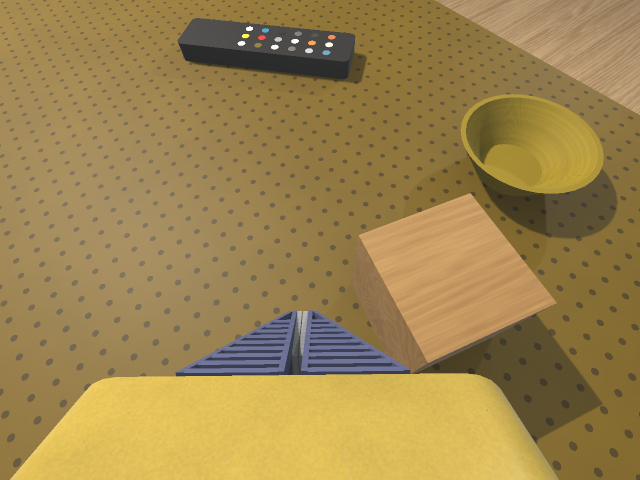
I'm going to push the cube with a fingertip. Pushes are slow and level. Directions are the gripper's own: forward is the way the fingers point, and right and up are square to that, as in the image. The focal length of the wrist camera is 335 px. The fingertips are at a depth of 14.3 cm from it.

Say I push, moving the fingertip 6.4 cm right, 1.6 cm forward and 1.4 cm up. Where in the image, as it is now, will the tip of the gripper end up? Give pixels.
[443, 275]

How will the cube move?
It slides along with almost no turn.
